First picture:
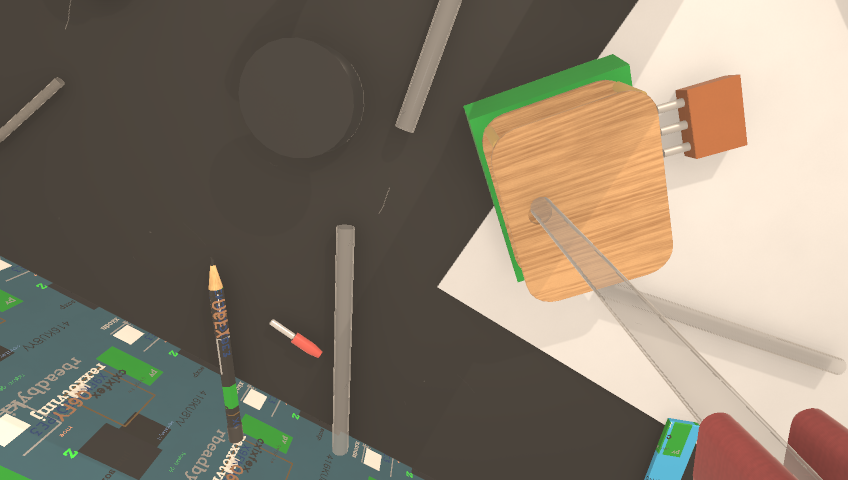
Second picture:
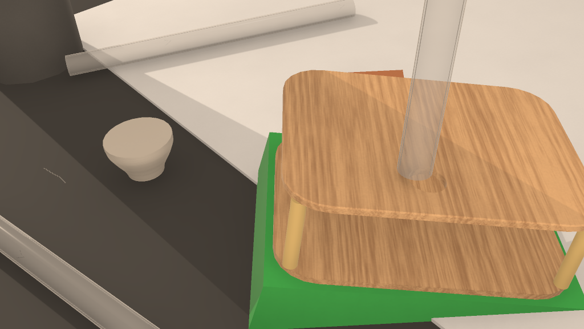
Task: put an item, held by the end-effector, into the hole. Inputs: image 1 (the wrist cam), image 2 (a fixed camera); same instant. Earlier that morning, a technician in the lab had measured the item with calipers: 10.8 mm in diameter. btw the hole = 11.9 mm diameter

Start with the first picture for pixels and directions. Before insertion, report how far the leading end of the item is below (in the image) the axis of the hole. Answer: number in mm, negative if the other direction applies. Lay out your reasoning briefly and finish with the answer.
Tip at (541, 207), hole at (540, 213)
Gap along the axis ≈ 2.7 mm
Pushed straight in, it lands at (539, 205)
Its miss has a component of 8.7 px toward the top of the picture
Scale that way ≈ 1.87 px/mm
Offset = 8.7 / 1.87 = 4.7 mm
Answer: -4.7
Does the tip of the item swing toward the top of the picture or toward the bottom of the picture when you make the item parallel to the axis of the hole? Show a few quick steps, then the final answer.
Tip at (541, 207)
50 mm back along its center line: (578, 249)
If it were straight, that would be at (573, 257)
The difference has a component of 7.8 px toward the top of the picture
At about 2.27 px/mm, that's 7.8 / 2.27 = 3.4 mm
Its back end leans asin(3.4 / 50) = 4° that way, so its tip points toward the bottom of the picture
Answer: Up
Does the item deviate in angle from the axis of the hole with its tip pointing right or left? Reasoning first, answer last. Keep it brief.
Tip at (541, 207)
50 mm back along its center line: (578, 249)
If it were straight, that would be at (573, 257)
The difference has a component of 4.0 px right
At about 2.53 px/mm, that's 4.0 / 2.53 = 1.6 mm
Its back end leans asin(1.6 / 50) = 2° that way, so its tip points left
Answer: Left
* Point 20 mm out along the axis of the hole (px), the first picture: (550, 231)
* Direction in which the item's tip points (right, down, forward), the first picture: [-0.06, -0.39, 0.92]
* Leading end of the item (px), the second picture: (414, 170)
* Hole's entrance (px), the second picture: (427, 180)
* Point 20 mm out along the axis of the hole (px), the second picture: (442, 127)
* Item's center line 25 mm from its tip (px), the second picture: (427, 99)
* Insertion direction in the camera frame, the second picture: [-0.11, 0.79, 0.61]
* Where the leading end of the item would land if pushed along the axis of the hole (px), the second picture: (412, 177)
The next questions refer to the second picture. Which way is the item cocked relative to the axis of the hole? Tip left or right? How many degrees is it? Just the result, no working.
4° right
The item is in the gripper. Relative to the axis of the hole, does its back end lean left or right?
Left
